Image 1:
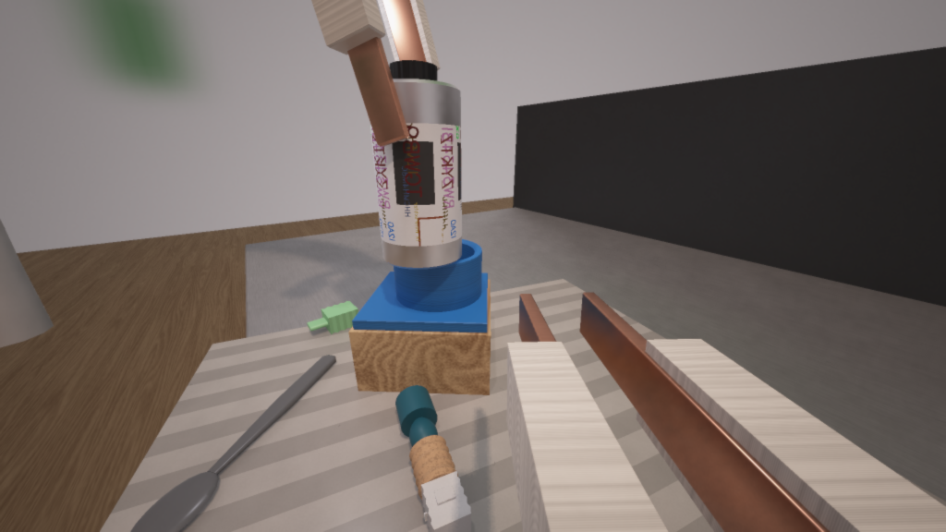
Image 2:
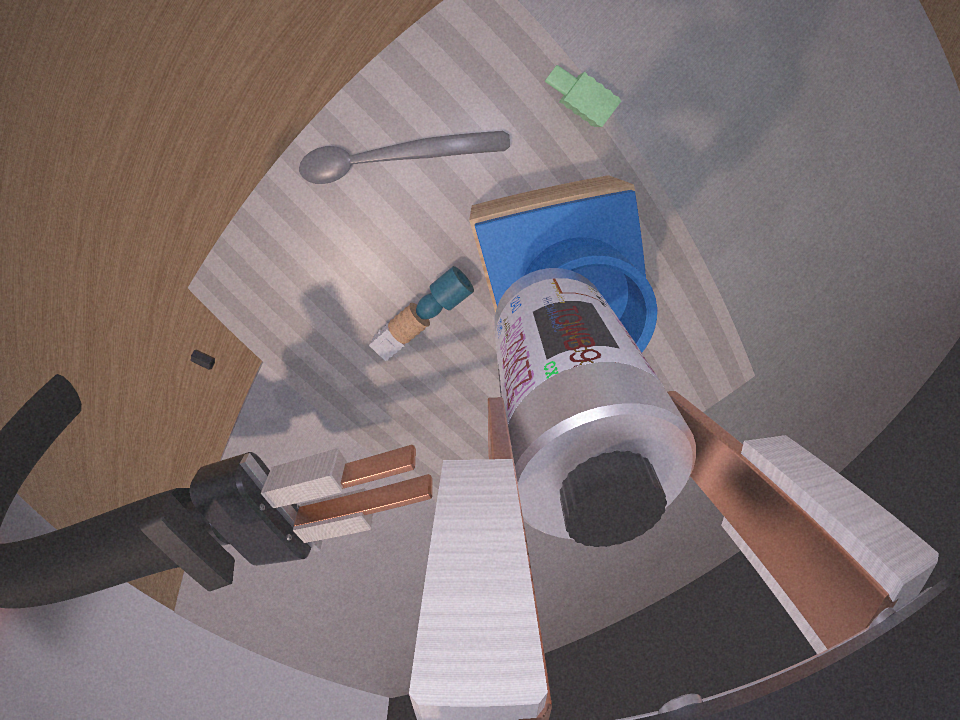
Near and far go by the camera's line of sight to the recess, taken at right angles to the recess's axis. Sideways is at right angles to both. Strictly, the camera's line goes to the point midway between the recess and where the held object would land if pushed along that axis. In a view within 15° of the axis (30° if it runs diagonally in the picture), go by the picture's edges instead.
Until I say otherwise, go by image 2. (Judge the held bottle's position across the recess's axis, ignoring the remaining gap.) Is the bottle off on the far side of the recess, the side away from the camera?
No

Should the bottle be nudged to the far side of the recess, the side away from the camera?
Yes

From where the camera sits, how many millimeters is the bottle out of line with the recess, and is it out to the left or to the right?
20.7 mm, to the left

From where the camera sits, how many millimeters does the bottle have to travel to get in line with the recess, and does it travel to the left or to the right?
20.7 mm, to the right

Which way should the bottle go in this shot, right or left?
It should go right.
